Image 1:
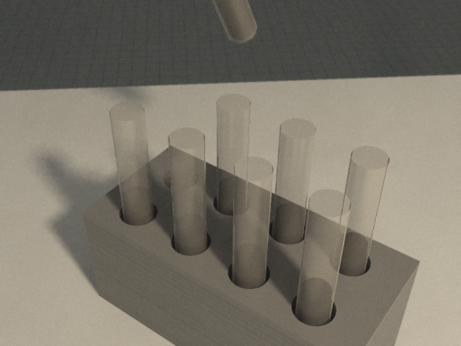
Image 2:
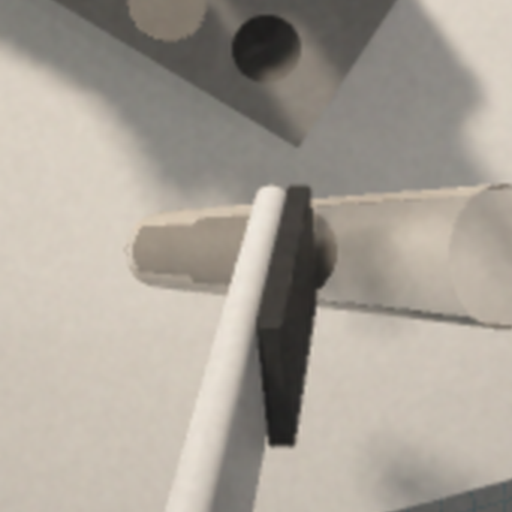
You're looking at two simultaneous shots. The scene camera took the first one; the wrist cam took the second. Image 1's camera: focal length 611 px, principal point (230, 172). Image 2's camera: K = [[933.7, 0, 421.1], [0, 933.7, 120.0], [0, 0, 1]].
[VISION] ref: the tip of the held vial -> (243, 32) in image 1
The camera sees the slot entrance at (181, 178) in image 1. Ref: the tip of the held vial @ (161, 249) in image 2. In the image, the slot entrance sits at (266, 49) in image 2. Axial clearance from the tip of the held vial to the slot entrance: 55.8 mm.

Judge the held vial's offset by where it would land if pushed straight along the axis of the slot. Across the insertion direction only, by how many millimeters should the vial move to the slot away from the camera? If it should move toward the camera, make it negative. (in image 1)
-22.1 mm

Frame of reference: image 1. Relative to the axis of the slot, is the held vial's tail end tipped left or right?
Left

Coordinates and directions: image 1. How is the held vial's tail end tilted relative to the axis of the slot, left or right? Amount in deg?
Left, 19 degrees

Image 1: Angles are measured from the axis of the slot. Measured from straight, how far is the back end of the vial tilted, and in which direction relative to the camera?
17°, toward the camera

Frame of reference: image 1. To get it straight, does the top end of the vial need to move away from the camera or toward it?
Away
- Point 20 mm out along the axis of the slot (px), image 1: (179, 139)
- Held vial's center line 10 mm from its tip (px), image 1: (235, 14)
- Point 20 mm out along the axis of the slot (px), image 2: (280, 63)
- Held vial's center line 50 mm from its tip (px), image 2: (304, 252)
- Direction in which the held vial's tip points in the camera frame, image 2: [-0.56, 0.11, 0.82]
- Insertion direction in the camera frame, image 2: [-0.29, -0.22, 0.93]
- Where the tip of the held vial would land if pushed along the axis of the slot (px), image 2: (153, 160)
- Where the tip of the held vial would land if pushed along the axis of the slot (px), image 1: (240, 146)

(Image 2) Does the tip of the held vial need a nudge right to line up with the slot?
Yes

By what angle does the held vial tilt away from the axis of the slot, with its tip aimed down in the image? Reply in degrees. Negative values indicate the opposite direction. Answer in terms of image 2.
17

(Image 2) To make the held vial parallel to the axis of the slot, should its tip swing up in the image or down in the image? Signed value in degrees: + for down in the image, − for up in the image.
-17
